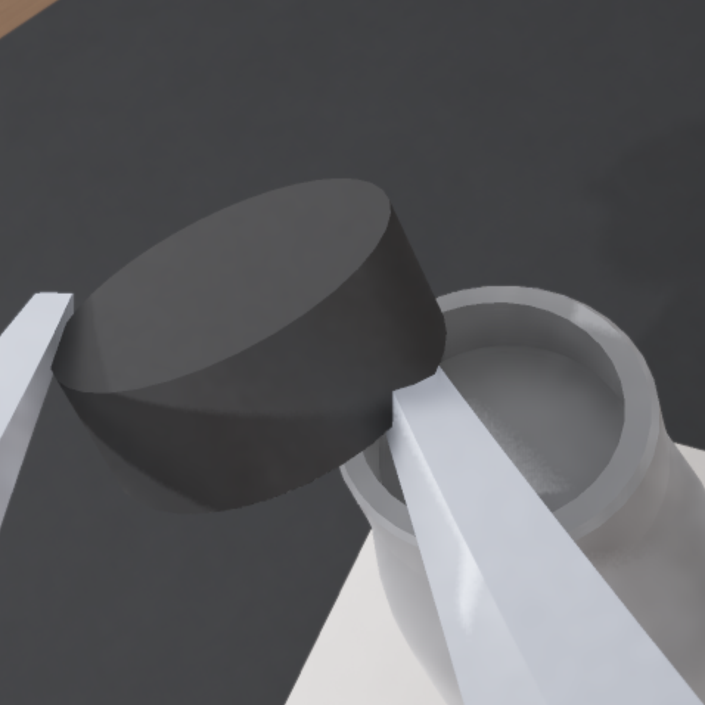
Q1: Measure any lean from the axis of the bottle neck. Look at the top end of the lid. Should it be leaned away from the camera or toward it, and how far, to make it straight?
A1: Toward the camera, 21 degrees
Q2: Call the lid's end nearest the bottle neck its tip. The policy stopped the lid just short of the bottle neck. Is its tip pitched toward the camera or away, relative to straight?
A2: Its tip is pitched toward the camera.
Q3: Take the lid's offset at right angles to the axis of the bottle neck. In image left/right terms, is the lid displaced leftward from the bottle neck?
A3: Yes
